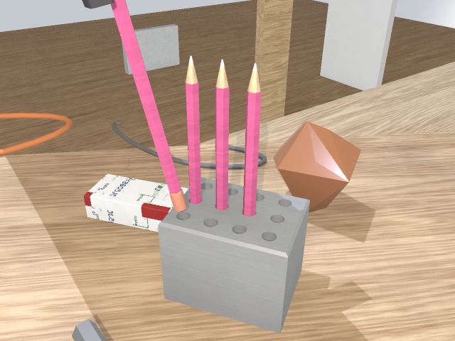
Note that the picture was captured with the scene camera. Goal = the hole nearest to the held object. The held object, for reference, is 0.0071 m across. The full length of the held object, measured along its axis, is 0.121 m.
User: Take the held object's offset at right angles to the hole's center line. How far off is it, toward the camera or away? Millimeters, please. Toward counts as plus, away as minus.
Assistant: -2.5 mm

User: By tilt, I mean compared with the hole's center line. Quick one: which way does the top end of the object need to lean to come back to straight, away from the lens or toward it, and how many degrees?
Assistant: Toward the lens, 2°

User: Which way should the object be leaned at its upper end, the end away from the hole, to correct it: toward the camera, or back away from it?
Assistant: Toward the camera

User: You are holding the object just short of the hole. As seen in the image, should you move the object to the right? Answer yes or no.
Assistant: Yes

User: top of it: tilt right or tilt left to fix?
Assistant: right

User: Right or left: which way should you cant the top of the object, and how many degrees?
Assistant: Right, 12 degrees

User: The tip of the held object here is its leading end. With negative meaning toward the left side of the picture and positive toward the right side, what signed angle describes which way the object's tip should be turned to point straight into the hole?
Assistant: -12°
